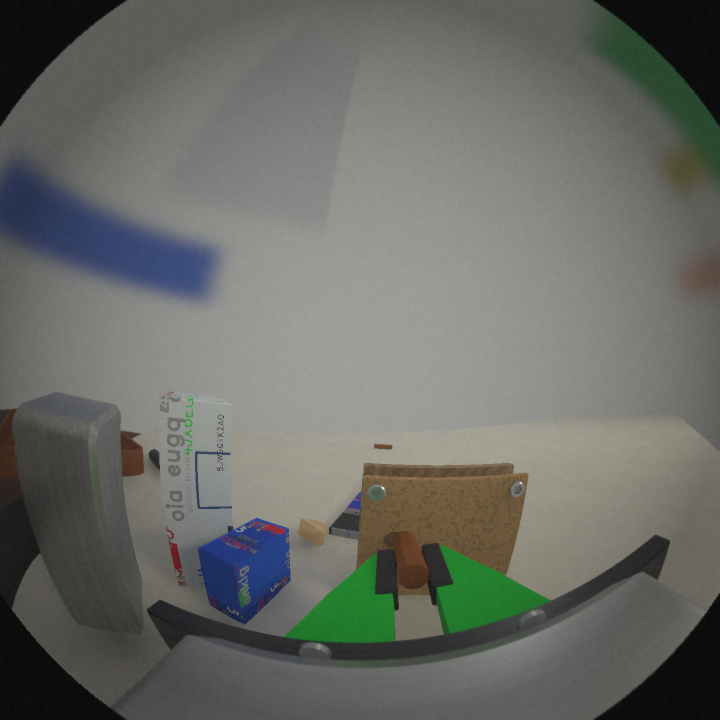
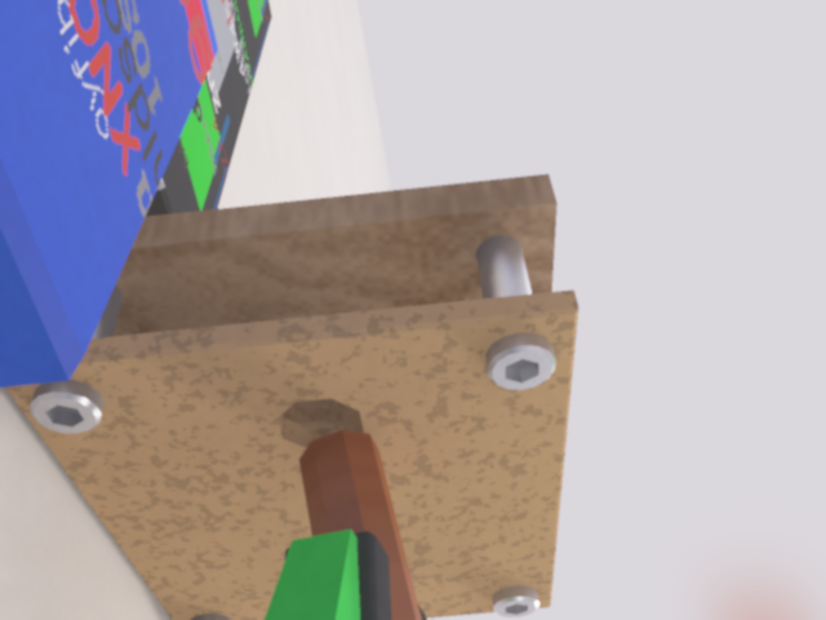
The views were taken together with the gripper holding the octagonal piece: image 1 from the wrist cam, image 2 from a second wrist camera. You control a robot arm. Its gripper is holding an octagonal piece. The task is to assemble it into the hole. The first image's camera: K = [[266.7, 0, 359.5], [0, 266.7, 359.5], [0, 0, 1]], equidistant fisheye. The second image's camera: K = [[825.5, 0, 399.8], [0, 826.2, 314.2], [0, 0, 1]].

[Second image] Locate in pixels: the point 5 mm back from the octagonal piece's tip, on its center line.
(347, 494)

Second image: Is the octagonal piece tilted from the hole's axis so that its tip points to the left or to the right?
left

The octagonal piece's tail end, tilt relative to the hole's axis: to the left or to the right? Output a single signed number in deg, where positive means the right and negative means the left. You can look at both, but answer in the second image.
9.9

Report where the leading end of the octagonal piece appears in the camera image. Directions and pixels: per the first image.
(403, 540)

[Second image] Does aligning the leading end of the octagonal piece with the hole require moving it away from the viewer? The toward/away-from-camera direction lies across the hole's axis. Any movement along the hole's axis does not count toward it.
no

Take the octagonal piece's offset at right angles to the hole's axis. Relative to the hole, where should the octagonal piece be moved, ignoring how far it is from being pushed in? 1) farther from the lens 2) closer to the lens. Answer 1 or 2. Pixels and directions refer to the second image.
2

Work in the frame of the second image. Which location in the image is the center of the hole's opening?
(320, 425)

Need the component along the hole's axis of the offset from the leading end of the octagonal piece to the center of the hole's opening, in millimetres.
2 mm

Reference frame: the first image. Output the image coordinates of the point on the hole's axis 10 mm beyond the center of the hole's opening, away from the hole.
(395, 555)

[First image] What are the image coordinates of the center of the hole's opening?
(394, 541)

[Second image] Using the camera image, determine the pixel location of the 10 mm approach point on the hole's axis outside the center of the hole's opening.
(319, 510)

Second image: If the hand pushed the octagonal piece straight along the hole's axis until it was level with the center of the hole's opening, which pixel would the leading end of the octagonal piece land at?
(339, 440)

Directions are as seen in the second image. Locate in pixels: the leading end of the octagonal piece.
(339, 454)

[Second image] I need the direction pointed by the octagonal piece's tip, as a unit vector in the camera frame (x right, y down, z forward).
[-0.22, -0.71, 0.67]

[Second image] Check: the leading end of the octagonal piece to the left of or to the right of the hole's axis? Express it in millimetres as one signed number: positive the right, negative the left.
2

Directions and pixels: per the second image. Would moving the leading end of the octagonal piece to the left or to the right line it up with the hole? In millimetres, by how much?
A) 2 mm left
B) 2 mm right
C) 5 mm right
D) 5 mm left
A

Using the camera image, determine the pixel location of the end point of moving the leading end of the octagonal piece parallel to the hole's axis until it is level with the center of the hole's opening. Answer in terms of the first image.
(403, 538)

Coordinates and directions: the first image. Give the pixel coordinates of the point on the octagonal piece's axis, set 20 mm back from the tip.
(409, 561)

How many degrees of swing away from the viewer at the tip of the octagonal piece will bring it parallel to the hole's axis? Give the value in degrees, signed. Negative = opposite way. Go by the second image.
-1.1
